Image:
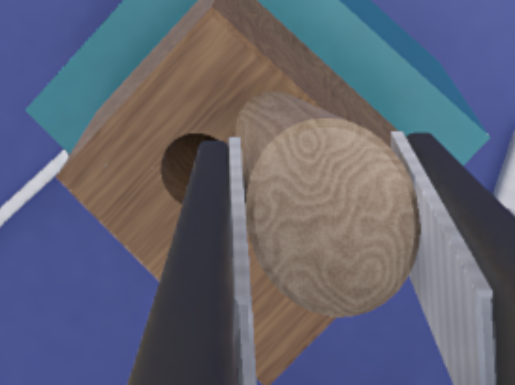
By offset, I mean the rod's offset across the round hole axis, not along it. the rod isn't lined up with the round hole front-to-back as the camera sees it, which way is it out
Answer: forward, toward the camera

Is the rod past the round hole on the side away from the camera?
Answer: No

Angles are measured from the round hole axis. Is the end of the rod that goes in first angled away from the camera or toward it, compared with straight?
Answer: away

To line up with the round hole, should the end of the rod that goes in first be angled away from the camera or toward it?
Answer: toward

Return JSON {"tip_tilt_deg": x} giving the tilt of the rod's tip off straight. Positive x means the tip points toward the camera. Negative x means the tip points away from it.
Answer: {"tip_tilt_deg": -21}

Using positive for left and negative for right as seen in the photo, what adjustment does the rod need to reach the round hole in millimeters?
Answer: +20.3 mm

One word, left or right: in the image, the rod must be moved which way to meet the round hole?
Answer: left

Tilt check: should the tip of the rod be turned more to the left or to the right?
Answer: right

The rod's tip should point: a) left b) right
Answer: b
